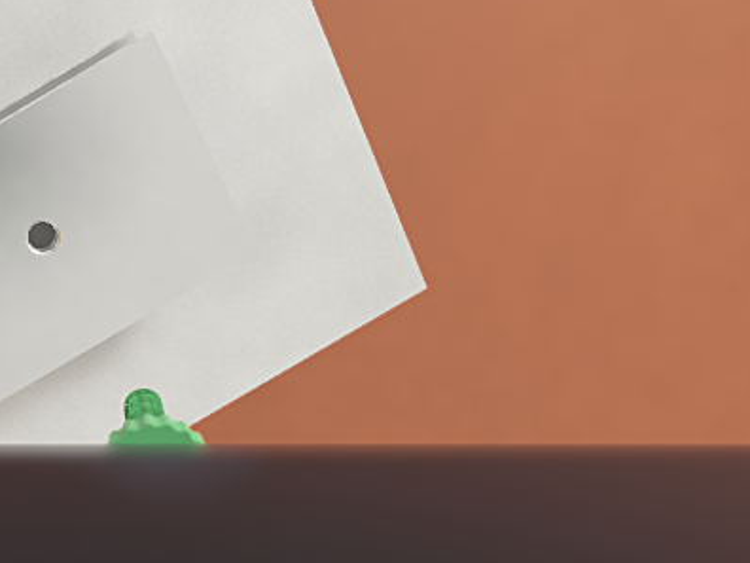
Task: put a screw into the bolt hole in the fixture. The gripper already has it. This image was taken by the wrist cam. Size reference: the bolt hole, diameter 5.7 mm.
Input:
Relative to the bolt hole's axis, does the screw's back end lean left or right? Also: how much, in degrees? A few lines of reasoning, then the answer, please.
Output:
Tip at [142, 406]
10 mm back along its center line: [147, 429]
If it were straight, that would be at [162, 434]
The difference has a component of 14.8 px left
At about 8.37 px/mm, that's 14.8 / 8.37 = 1.8 mm
Its back end leans asin(1.8 / 10) = 10° that way, so its tip points right
Answer: left, 10°
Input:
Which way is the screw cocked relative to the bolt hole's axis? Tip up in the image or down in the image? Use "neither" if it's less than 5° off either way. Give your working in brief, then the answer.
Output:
Tip at [142, 406]
10 mm back along its center line: [147, 429]
If it were straight, that would be at [162, 434]
The difference has a component of 5.0 px up in the image
At about 8.02 px/mm, that's 5.0 / 8.02 = 0.6 mm
Its back end leans asin(0.6 / 10) = 3° that way, so its tip points down in the image
Answer: neither
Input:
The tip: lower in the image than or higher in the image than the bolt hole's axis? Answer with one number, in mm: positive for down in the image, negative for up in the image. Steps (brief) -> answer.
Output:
Tip at [142, 406], bolt hole at [43, 237]
Gap along the axis ≈ 77.1 mm
Pushed straight in, it lands at [53, 274]
Its miss has a component of 37.3 px down in the image
Scale that way ≈ 5.25 px/mm
Offset = 37.3 / 5.25 = 7.1 mm
Answer: 7.1
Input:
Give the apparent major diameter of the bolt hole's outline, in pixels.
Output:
30 px
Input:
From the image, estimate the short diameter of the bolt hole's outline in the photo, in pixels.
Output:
29 px
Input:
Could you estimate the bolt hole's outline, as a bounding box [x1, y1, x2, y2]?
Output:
[28, 222, 57, 252]
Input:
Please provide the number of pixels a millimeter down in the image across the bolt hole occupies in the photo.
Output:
5.3
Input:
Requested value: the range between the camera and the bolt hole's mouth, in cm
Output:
20.5 cm
